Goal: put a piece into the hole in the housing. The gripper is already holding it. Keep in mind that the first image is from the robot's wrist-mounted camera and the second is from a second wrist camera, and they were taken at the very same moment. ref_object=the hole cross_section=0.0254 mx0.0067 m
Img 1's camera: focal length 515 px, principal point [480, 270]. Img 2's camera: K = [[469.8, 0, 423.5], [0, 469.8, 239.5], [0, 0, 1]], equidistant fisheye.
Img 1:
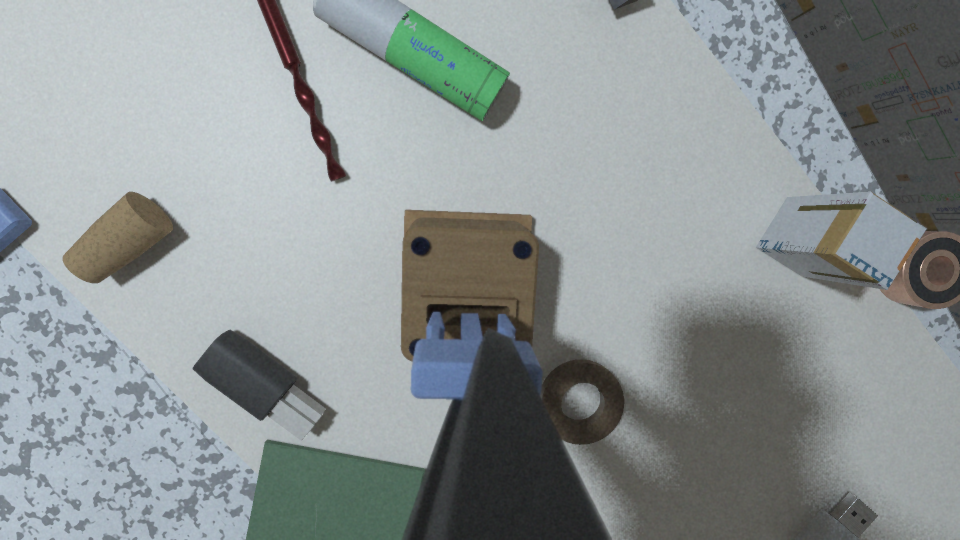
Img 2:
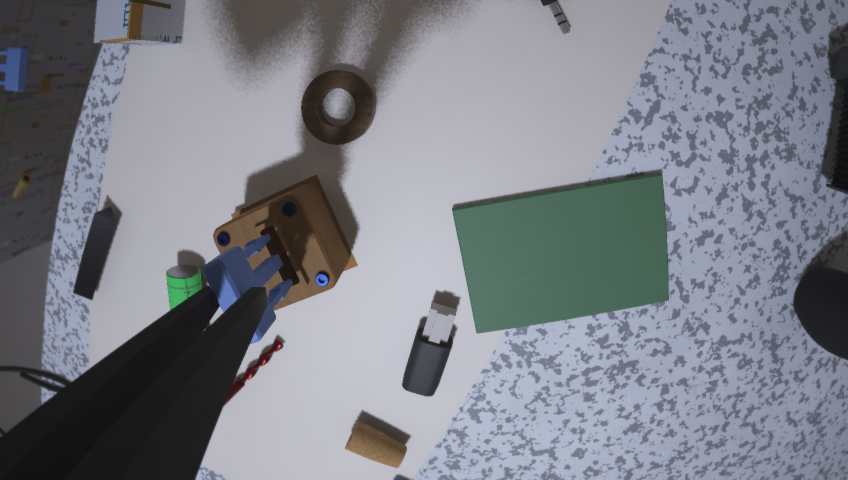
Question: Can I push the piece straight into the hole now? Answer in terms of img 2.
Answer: Yes. It's lined up and straight, so guide it straight in.

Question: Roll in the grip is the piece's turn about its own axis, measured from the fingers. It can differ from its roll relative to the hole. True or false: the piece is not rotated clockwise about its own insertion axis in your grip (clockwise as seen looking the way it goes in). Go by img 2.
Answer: True

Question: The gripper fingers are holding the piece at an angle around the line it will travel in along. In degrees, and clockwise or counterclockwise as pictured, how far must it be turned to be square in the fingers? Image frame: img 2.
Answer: 22 degrees, clockwise
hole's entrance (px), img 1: [468, 315]
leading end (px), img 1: [469, 321]
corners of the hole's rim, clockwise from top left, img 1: [426, 303], [510, 306], [508, 327], [426, 324]
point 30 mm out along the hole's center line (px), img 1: [472, 350]
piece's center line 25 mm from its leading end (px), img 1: [473, 352]
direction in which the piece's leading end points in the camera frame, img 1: [-0.06, -0.20, 0.98]
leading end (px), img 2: [275, 261]
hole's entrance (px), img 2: [279, 257]
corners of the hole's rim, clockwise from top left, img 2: [258, 231], [273, 224], [301, 282], [286, 288]
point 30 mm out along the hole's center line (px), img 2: [252, 283]
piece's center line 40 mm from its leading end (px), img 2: [234, 300]
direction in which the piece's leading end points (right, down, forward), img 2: [0.02, -0.26, 0.96]
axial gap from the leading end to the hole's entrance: 6 mm
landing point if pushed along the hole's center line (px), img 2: [280, 256]
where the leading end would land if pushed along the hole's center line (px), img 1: [468, 315]
